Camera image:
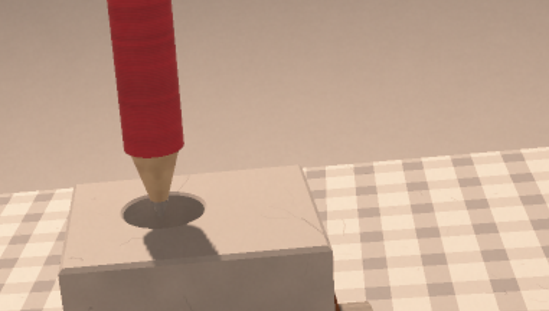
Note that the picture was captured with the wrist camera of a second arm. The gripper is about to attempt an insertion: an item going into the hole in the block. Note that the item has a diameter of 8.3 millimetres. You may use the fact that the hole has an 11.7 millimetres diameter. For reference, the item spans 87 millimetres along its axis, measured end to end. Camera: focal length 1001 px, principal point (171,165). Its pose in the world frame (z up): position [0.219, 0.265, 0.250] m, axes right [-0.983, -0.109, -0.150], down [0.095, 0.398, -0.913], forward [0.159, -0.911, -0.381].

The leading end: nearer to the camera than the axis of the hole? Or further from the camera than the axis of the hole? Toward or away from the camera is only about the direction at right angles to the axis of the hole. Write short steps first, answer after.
Leading end at (160,215), hole at (163,209)
Gap along the axis ≈ 0.2 mm
Pushed straight in, it lands at (161,216)
Its miss has a component of 6.7 px nearer to the camera
Scale that way ≈ 2.96 px/mm
Offset = 6.7 / 2.96 = 2.3 mm
So: nearer
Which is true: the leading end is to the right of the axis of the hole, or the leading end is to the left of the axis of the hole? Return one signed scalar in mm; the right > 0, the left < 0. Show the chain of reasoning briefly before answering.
Leading end at (160,215), hole at (163,209)
Gap along the axis ≈ 0.2 mm
Pushed straight in, it lands at (161,216)
Its miss has a component of 3.1 px to the left
Scale that way ≈ 7.03 px/mm
Offset = 3.1 / 7.03 = 0.4 mm
So: -0.4
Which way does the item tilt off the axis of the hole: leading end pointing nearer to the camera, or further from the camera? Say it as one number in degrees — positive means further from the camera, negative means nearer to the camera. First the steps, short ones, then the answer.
If it were straight, the item would be seen about 65° from end-on
It's seen about 65° from end-on
Its tail end leans 65 - 65 = 0°
So: 0
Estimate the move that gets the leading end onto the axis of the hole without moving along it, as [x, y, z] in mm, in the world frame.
[-0.1, -2.3, 0.0]
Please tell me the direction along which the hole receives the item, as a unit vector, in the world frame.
[0.06, 0.01, -1.00]
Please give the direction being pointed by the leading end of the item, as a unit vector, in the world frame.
[0.06, 0.01, -1.00]
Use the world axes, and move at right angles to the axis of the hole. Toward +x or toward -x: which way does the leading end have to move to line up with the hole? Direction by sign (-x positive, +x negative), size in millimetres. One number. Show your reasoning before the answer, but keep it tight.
Move to the right ≈ 0.4 mm, along [-0.98, -0.16, -0.06]
Move further from the camera ≈ 2.3 mm, along [0.16, -0.99, 0.00]
x: 0.4 × -0.98 + 2.3 × 0.16 = 0.0 mm
So: 0.0
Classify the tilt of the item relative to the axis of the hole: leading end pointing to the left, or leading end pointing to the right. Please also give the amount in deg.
0°
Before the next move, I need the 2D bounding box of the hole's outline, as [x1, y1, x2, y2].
[123, 192, 204, 227]
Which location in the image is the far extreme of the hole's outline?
(161,193)
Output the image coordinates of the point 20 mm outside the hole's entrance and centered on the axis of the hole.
(150,76)
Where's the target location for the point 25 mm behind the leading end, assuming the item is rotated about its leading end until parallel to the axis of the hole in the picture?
(143,44)
